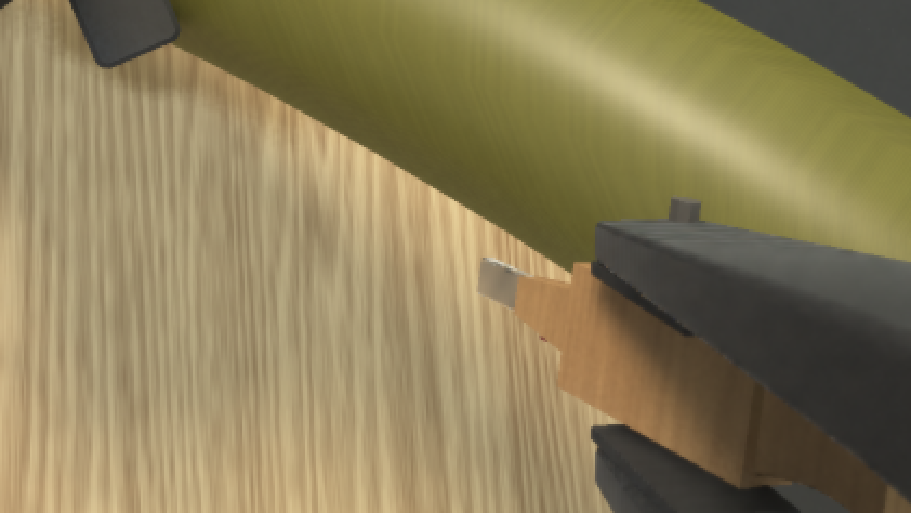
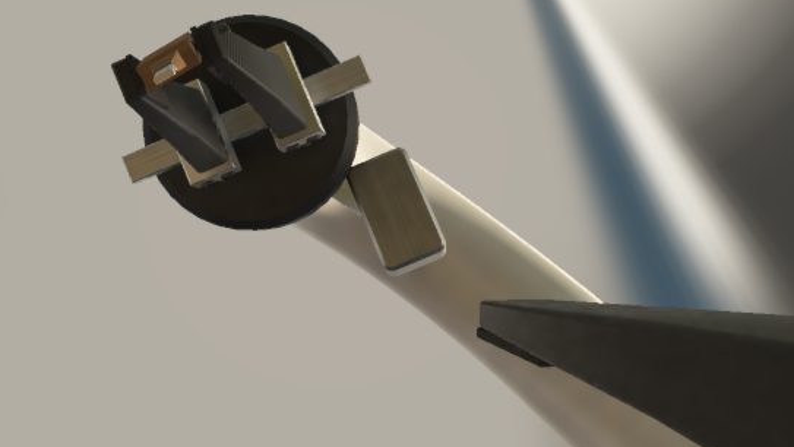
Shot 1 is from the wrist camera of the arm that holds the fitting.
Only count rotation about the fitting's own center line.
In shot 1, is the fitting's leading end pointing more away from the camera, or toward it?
away
